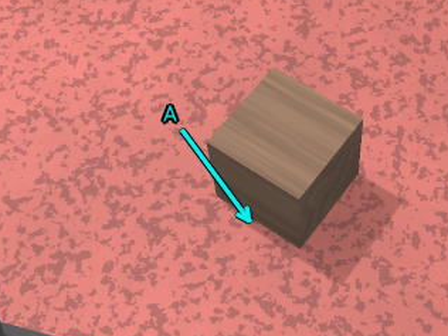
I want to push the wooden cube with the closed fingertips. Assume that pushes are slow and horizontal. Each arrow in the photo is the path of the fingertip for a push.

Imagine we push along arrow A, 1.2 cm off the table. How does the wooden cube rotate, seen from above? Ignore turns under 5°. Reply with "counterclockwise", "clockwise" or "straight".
counterclockwise

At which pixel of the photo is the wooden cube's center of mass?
[286, 158]

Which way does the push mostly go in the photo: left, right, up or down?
down

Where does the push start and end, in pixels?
From [182, 130] to [249, 220]
